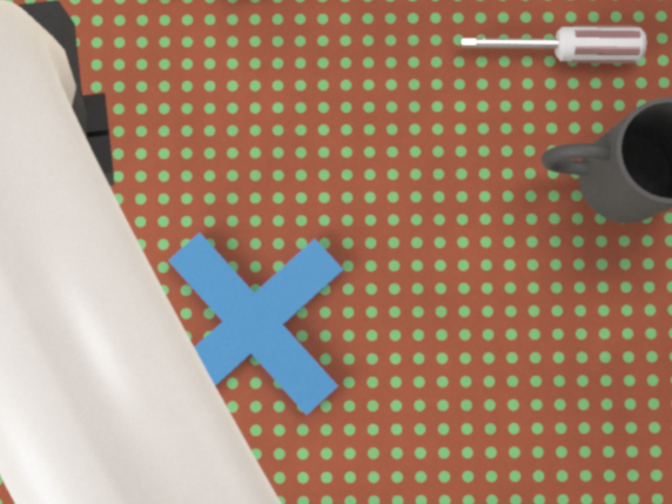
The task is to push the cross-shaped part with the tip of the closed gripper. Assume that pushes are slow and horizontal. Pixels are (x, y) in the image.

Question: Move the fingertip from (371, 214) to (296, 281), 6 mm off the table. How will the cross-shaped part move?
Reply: It slides along with almost no turn.
